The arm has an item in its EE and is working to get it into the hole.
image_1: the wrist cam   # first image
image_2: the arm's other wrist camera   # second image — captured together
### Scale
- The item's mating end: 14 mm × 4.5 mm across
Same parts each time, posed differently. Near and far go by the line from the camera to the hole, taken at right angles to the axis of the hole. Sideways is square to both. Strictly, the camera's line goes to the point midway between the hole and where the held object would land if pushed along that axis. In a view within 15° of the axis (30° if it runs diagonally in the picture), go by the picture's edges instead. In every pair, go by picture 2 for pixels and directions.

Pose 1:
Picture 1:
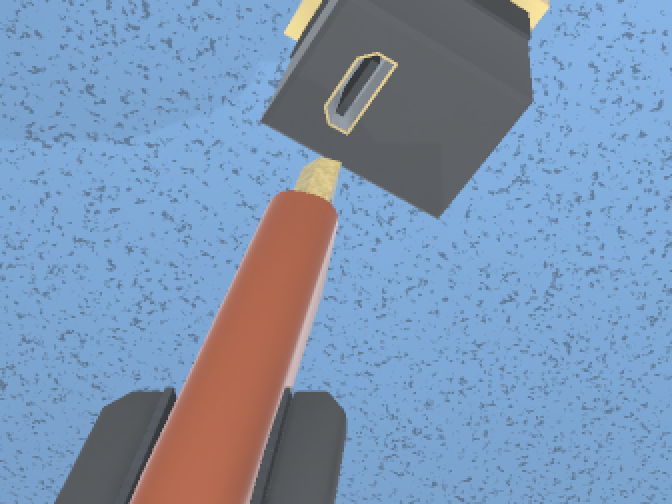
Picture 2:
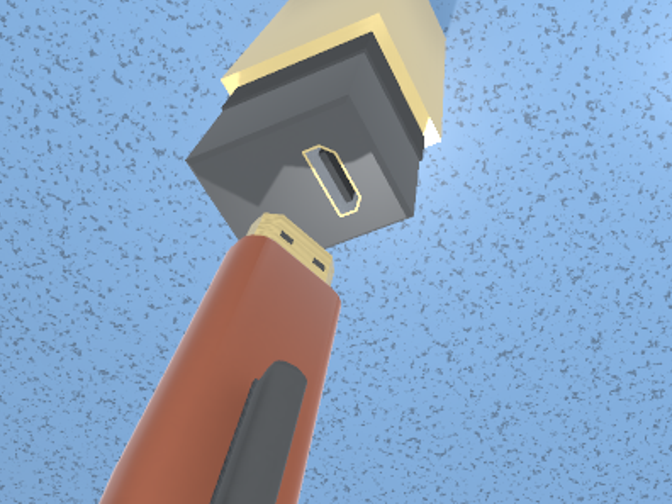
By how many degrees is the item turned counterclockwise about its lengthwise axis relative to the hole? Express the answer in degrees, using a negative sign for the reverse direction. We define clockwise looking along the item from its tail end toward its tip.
19

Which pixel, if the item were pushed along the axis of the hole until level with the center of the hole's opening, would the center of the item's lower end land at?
[326, 165]

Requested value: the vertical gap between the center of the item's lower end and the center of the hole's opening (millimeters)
23.9 mm

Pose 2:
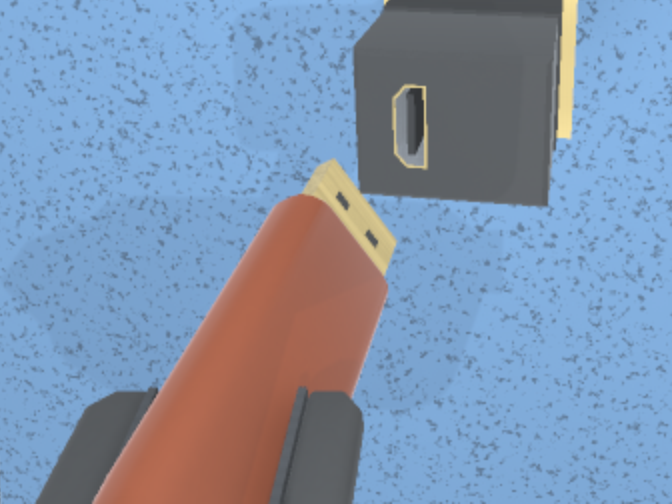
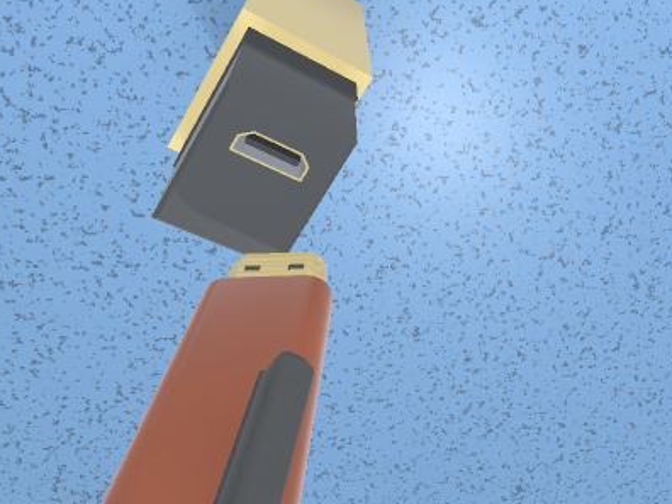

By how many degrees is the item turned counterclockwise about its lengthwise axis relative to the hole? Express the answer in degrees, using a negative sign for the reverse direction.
32

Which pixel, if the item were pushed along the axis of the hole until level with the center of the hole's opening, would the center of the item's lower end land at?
[293, 164]

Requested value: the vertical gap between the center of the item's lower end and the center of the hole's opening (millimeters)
34.1 mm

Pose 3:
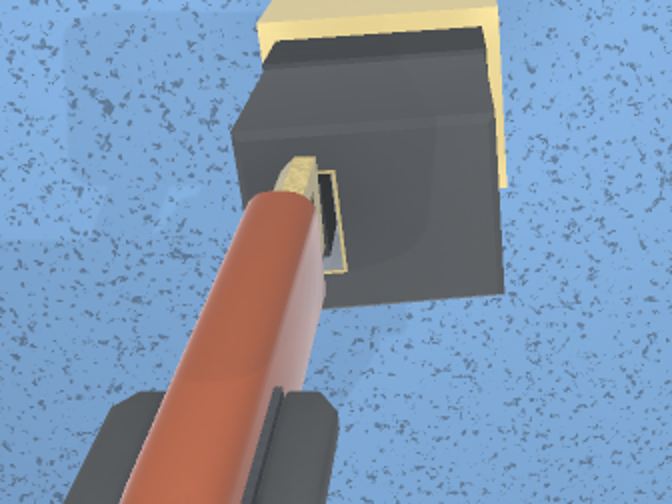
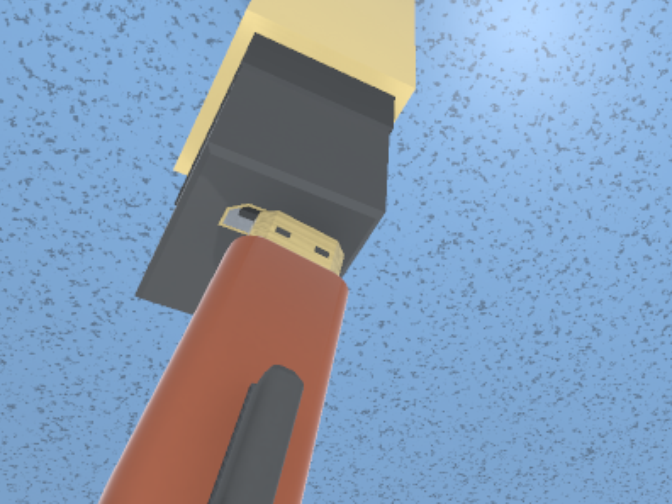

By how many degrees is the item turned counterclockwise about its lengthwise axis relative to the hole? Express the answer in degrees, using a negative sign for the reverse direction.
-3

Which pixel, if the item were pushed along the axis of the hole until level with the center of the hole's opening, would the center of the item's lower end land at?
[302, 231]

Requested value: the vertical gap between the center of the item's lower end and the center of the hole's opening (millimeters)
0.9 mm
